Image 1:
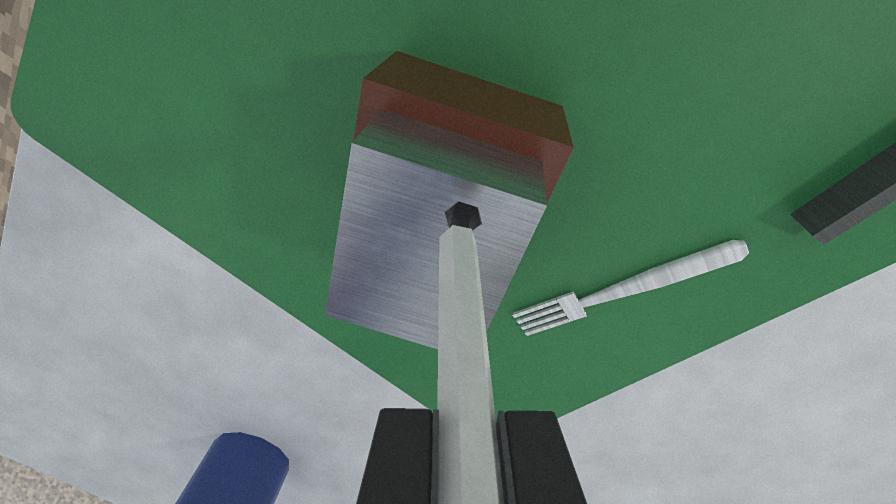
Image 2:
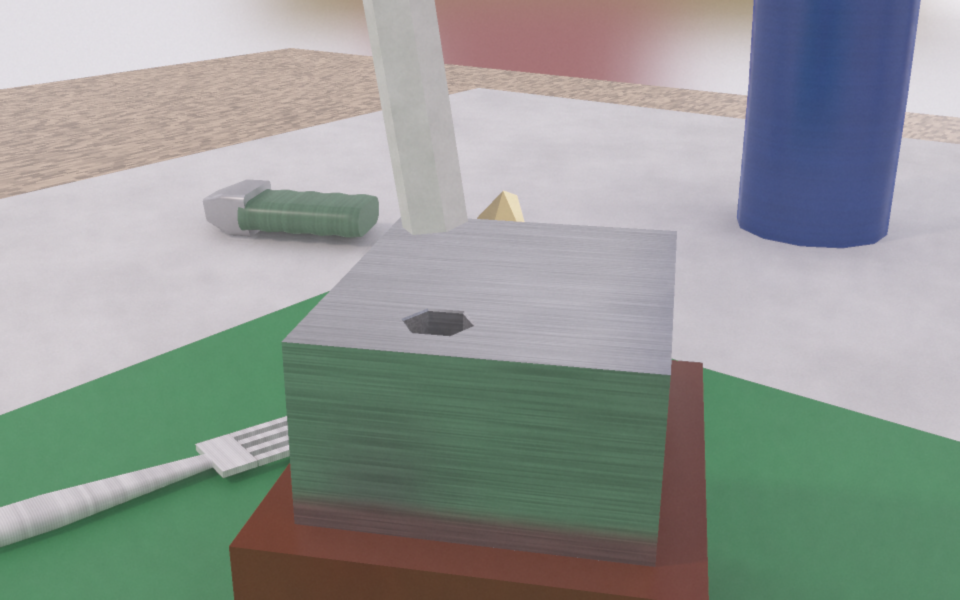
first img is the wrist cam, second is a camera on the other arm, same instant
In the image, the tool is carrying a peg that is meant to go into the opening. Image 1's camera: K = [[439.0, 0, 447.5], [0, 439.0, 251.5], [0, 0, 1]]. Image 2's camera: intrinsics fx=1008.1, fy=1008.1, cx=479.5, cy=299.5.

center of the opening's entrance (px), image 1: (462,218)
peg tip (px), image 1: (458,240)
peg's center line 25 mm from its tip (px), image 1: (461,302)
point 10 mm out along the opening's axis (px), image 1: (459,236)
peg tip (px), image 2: (435,224)
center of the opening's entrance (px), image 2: (438,321)
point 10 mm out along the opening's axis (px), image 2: (438,263)
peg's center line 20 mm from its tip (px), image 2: (413,94)
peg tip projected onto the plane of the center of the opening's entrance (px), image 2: (436,330)
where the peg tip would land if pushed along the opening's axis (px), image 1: (464,209)
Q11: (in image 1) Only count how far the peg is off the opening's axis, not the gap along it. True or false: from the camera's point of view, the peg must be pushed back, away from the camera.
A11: True
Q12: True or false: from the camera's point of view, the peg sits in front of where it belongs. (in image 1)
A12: True
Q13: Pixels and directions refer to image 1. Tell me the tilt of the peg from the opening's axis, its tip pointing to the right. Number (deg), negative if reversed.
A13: -8
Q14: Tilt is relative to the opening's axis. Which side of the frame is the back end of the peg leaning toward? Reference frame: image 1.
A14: Right
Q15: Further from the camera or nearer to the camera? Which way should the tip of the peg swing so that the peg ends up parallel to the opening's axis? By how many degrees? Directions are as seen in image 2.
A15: 0°
